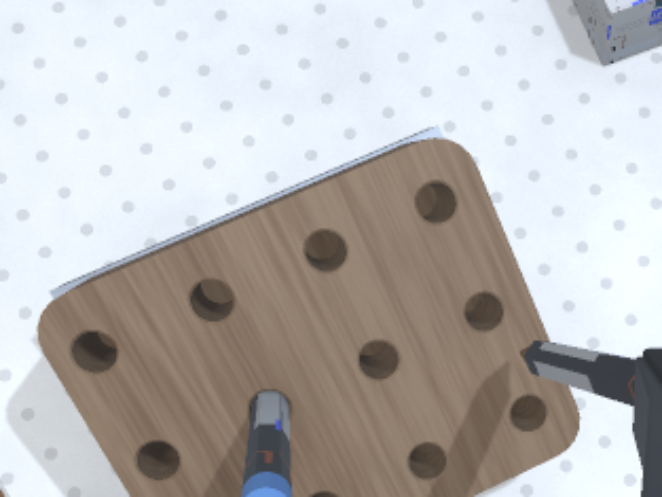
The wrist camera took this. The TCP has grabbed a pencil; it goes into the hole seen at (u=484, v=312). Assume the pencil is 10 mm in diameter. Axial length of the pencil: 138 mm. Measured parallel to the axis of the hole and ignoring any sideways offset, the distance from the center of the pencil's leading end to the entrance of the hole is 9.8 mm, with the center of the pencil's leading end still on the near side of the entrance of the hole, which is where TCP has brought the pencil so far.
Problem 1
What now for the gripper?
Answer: Tilt the pencil's back end 6° down in the image, pivoting on its leading end. Shift the pencil 8 mm left and 10 mm up in the image. Then slide it straight in.
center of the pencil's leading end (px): [521, 352]
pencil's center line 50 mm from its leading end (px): [571, 365]
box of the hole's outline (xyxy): [465, 293, 503, 331]
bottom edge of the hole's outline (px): [485, 331]
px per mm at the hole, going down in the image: 3.5
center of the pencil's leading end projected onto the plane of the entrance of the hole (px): [514, 347]
